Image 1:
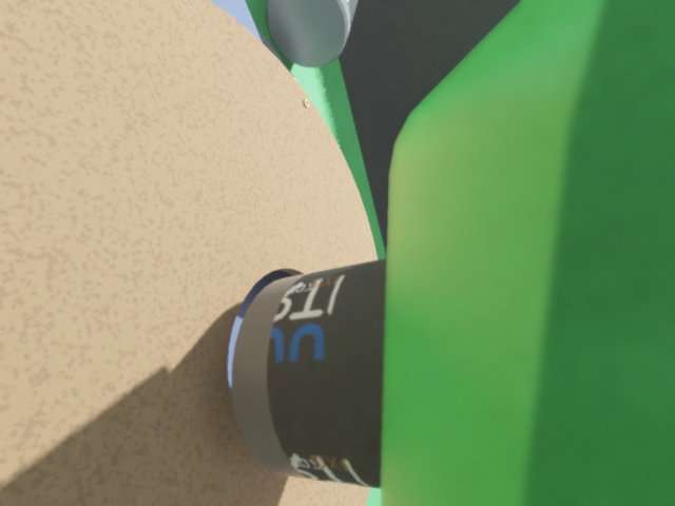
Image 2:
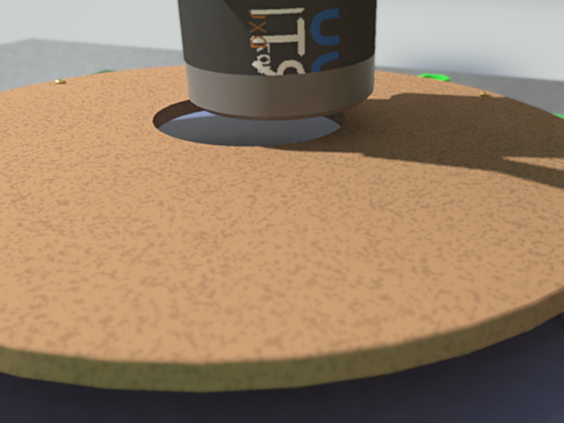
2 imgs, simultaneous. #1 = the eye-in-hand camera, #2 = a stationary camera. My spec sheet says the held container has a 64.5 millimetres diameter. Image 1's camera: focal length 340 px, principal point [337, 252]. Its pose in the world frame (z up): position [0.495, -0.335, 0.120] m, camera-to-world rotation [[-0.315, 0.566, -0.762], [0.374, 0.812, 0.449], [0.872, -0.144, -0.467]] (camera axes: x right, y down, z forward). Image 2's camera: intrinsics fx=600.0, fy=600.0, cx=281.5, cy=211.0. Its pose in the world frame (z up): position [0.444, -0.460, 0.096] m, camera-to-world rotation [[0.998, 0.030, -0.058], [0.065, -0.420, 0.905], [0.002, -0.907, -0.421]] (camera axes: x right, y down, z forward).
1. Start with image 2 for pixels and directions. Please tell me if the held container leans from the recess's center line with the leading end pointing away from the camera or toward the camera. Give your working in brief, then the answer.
Leading end at [280, 93]
20 mm back along its center line: [278, 35]
If it were straight, that would be at [281, 34]
The difference has a component of 0.3 px toward the camera
At about 0.47 px/mm, that's 0.3 / 0.47 = 0.6 mm
Its back end leans asin(0.6 / 20) = 2° that way, so its leading end points away from the camera
=> Away

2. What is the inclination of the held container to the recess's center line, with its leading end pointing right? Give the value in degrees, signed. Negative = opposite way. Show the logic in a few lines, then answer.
Leading end at [280, 93]
20 mm back along its center line: [278, 35]
If it were straight, that would be at [281, 34]
The difference has a component of 2.4 px left
At about 2.98 px/mm, that's 2.4 / 2.98 = 0.8 mm
Its back end leans asin(0.8 / 20) = 2° that way, so its leading end points right
=> +2

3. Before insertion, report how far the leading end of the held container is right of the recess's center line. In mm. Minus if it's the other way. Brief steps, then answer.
Leading end at [280, 93], recess at [249, 115]
Gap along the axis ≈ 10.0 mm
Pushed straight in, it lands at [280, 121]
Its miss has a component of 31.2 px right
Scale that way ≈ 2.76 px/mm
Offset = 31.2 / 2.76 = 11.3 mm
=> +11.3

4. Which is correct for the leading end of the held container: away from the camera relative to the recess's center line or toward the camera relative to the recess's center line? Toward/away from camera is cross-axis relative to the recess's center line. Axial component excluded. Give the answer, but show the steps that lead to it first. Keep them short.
Image 2: leading end at [280, 93], recess at [249, 115]
Image 1: leading end at [295, 368], recess at [293, 354]
Let g be the gap along the axis, d the offset away from image 2's camera, and s the offset to the right in image 2
s ≈ 11.3 mm
In image 2 it looks 7.5 mm out along the axis: 0.96 g + 0.27 d - 0.01 s = 7.5
In image 1 it looks 4.8 mm across the axis (down is positive): 0.58 d + 0.82 s = 4.8
Solving: g = 10.1 mm, d = -7.7 mm
=> Toward
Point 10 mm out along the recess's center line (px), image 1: [314, 353]
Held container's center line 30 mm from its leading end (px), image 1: [372, 364]
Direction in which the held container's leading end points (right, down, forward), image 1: [-0.87, 0.19, 0.45]
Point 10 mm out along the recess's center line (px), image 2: [249, 88]
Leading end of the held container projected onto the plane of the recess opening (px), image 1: [273, 367]
